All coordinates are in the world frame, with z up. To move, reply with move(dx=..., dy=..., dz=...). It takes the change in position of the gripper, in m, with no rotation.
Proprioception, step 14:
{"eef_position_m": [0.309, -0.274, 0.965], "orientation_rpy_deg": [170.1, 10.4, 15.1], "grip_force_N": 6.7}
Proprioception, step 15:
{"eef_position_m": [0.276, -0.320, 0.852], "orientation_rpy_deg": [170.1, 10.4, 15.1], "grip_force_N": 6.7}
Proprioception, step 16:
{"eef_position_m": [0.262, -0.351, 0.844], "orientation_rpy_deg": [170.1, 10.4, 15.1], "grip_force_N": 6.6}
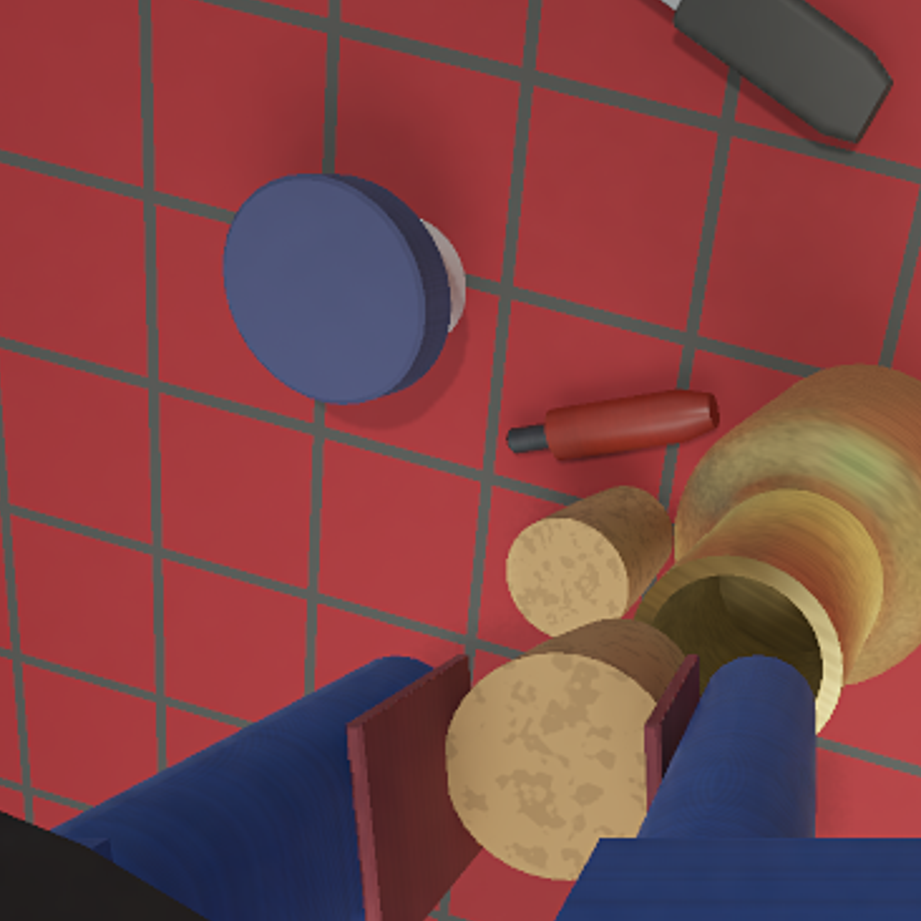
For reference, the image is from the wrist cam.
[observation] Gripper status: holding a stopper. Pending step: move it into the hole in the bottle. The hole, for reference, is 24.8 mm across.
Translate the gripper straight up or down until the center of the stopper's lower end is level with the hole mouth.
move(dx=0.000, dy=0.000, dz=-0.003)

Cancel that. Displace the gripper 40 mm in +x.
move(dx=0.040, dy=0.000, dz=0.000)

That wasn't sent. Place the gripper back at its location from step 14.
move(dx=0.047, dy=0.077, dz=0.121)
